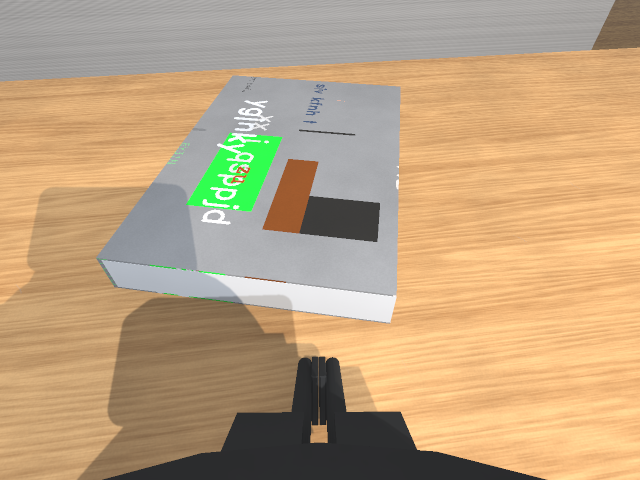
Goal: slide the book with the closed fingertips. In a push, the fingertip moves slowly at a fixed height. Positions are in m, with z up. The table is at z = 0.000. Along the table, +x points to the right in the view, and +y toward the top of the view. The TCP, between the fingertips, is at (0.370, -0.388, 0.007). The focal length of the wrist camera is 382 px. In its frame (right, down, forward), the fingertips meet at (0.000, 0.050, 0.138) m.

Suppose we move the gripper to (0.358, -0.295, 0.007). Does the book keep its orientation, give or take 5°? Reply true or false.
true

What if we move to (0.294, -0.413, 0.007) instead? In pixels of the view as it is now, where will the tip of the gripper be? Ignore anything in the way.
(77, 454)

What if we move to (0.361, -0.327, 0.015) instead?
(299, 242)
